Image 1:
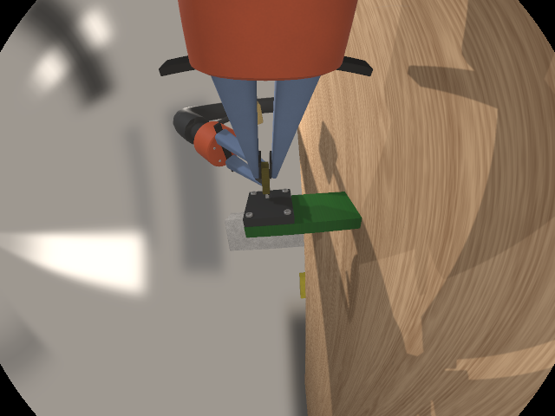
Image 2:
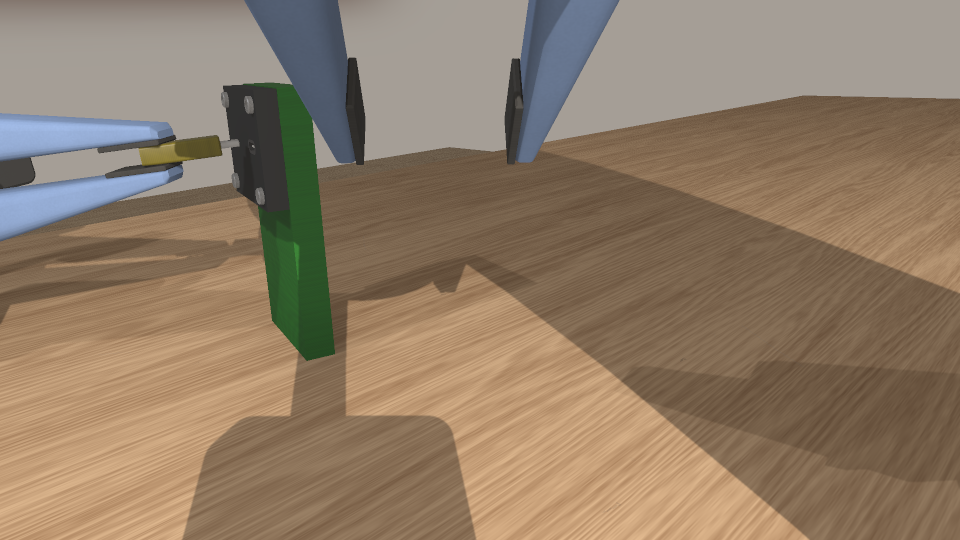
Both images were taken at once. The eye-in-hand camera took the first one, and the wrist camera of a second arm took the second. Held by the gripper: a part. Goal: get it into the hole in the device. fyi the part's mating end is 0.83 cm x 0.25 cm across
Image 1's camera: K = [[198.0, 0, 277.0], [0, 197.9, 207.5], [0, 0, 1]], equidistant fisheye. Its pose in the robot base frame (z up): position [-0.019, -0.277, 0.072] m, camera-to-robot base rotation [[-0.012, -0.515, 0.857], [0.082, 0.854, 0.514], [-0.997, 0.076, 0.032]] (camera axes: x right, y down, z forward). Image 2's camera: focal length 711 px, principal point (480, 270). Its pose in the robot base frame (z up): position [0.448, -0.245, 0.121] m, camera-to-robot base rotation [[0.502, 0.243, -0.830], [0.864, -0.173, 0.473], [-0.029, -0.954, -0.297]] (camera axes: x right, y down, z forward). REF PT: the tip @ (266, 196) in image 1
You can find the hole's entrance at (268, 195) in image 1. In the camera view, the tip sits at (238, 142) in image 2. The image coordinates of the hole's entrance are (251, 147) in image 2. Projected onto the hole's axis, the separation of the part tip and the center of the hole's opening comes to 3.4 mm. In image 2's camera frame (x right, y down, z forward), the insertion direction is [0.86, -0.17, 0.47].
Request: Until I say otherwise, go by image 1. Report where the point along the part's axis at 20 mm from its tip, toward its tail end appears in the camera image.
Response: (265, 179)
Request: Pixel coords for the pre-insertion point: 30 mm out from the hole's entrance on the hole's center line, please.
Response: (265, 169)
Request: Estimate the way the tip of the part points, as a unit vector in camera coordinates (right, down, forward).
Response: [0.01, 0.77, 0.63]
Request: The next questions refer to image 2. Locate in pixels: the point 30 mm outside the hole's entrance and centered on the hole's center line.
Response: (168, 154)
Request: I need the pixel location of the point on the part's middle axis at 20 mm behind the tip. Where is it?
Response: (184, 149)
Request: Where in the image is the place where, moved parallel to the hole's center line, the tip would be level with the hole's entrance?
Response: (247, 141)
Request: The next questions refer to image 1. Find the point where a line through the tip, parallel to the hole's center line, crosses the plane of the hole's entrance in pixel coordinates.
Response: (266, 199)
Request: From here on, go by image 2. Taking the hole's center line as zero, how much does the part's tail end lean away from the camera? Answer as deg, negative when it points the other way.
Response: 9
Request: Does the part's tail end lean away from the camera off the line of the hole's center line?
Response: Yes
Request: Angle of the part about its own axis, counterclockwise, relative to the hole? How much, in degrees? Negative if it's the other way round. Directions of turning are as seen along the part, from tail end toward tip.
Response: 3
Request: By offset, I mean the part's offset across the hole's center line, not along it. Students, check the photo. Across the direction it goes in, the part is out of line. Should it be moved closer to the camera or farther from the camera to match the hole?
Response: Closer
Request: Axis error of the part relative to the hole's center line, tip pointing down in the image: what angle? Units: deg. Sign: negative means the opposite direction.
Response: -3
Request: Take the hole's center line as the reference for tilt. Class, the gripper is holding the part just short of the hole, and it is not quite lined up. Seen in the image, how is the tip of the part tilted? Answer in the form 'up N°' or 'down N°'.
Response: up 3°
